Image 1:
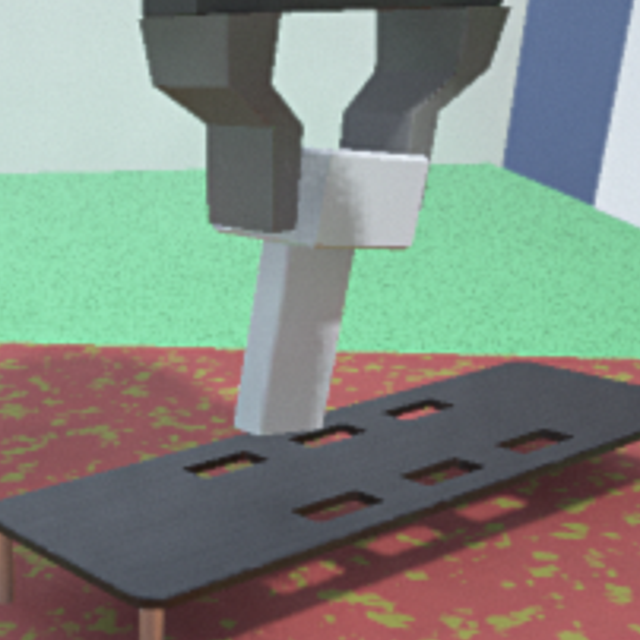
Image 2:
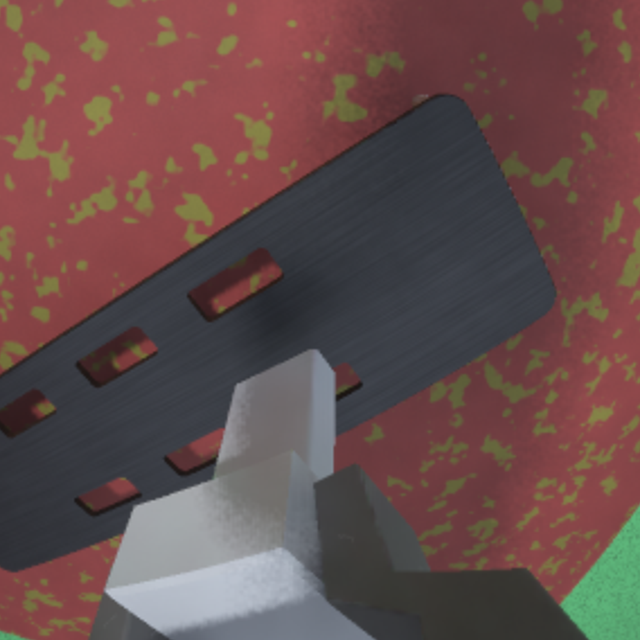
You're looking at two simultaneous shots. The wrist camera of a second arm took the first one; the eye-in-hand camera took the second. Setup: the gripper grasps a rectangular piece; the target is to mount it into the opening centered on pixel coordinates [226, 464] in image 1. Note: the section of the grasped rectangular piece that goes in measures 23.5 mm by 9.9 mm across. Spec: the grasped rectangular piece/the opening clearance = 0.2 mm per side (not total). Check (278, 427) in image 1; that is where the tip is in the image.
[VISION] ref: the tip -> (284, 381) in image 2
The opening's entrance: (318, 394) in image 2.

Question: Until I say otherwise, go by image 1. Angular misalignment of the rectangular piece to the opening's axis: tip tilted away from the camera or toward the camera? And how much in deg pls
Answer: toward, 5 degrees

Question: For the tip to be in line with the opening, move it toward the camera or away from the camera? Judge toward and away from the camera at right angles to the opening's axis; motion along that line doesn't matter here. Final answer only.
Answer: away

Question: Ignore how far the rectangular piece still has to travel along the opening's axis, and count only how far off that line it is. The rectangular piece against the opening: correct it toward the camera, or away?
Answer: away

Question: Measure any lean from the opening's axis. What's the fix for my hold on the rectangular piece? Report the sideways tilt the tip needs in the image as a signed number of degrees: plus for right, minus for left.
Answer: 5°

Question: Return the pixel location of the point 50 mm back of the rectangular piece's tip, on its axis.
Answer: (313, 219)

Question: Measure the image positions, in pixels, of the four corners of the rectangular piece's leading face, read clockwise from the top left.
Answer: (230, 425), (295, 418), (324, 428), (258, 435)

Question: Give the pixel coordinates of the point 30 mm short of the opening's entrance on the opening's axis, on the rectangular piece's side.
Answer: (232, 354)

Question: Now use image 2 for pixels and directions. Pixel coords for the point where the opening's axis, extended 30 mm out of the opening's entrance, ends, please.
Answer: (328, 468)

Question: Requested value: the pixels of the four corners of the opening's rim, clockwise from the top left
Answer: (271, 401), (346, 360), (364, 386), (291, 425)

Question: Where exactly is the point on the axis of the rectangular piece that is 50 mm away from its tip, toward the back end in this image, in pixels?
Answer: (261, 553)

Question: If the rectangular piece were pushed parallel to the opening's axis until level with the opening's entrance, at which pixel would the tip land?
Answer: (282, 350)

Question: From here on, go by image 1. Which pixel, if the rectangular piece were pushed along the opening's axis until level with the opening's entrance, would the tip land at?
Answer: (273, 481)
